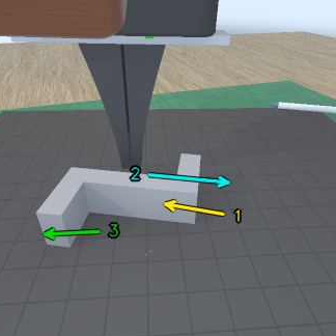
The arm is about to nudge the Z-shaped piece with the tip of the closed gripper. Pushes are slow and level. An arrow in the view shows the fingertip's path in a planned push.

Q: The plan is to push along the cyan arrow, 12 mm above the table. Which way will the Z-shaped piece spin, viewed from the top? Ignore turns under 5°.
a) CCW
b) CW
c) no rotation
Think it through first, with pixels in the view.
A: The push goes from (149, 174) to (227, 182).
In the view, it goes mostly right.
The center of mass is at (132, 195).
The push's line passes above the center of mass.
Pushing right, above the center of mass, turns it clockwise.
Answer: b
